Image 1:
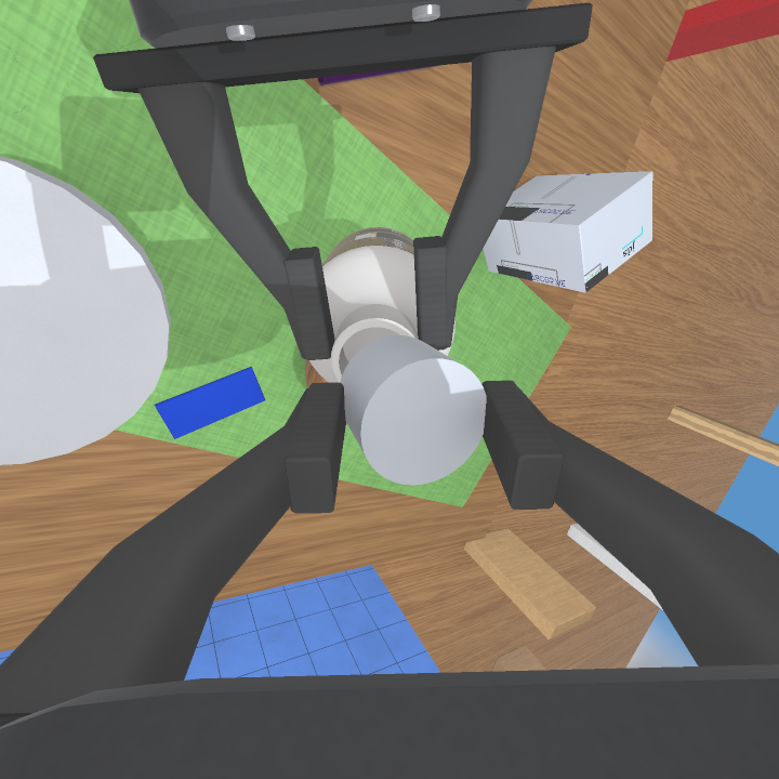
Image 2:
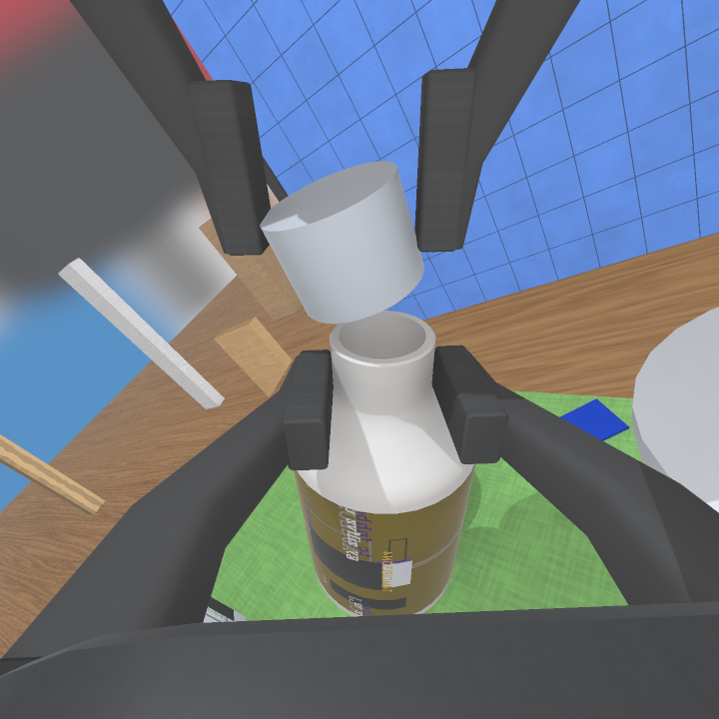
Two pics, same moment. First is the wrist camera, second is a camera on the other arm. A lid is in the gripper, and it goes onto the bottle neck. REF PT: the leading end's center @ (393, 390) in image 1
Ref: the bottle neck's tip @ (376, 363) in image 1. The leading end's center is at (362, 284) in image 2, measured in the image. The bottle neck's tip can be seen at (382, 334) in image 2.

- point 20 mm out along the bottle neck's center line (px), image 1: (376, 393)
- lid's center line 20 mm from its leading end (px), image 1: (421, 418)
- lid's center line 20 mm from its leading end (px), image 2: (332, 209)
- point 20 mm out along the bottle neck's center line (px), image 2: (382, 262)
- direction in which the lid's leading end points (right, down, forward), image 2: [0.34, 0.72, 0.60]
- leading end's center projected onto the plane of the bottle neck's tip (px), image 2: (364, 328)
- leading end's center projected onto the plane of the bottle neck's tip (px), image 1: (392, 371)

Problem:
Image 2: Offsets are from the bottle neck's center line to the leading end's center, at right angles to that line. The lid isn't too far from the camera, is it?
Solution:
Yes, it is.

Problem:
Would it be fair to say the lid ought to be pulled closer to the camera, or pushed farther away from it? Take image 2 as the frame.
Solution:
pulled

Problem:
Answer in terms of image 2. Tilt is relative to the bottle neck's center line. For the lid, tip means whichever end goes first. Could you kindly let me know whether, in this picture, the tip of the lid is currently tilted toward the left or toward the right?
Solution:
The tip is tilted toward the right.

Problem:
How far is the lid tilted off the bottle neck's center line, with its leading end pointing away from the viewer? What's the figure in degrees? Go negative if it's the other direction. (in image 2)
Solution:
6

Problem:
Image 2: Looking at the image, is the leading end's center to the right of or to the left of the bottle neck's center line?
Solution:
left
